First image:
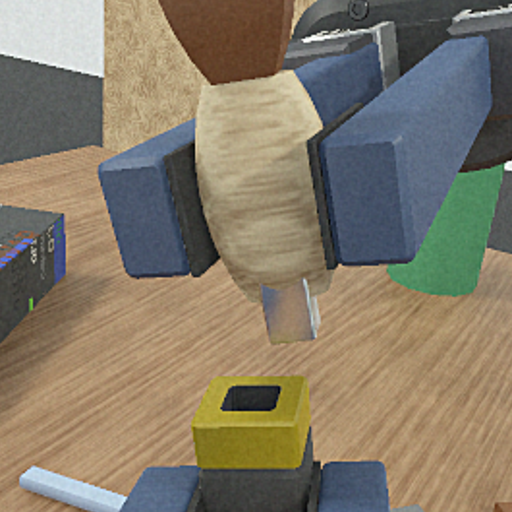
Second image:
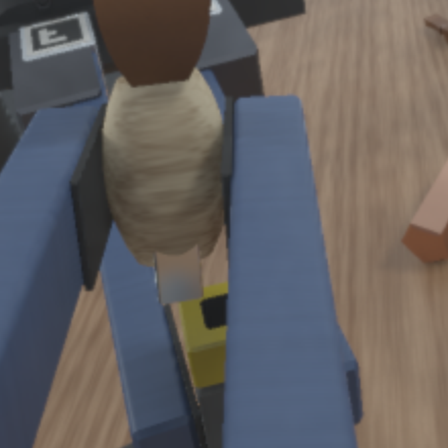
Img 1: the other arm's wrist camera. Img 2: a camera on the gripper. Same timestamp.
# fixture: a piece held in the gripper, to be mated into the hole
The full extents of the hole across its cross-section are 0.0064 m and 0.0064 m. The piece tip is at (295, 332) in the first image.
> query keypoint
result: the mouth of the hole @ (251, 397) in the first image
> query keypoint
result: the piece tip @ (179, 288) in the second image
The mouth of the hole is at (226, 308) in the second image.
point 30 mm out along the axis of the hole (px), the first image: (222, 136)
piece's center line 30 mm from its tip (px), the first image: (244, 60)
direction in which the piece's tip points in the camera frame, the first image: [0.15, 0.88, 0.45]
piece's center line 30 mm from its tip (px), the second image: (156, 62)
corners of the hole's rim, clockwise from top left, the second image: (199, 300), (245, 288), (254, 318), (206, 330)
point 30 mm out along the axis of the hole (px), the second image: (184, 101)
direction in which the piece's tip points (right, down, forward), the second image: [0.07, 0.95, 0.30]
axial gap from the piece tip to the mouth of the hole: 7 mm
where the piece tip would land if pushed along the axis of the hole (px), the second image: (189, 334)
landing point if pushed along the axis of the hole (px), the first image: (299, 385)
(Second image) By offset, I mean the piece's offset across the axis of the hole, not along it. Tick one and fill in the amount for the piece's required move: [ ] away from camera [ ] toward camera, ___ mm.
Away from camera, 3 mm
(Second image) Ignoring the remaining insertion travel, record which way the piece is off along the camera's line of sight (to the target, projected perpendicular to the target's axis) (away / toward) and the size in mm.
Toward, 3 mm
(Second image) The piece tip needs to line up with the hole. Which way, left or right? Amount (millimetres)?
right, 5 mm
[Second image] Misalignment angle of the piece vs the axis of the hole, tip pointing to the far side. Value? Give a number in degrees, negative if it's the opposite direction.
0
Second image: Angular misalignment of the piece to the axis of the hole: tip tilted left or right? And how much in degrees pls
left, 6°
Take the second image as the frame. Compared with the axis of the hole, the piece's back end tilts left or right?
right
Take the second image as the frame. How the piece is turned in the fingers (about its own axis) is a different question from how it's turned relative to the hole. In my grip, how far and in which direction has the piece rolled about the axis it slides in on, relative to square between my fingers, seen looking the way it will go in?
11° counterclockwise
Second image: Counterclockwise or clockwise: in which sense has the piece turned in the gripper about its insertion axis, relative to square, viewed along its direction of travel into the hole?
Counterclockwise
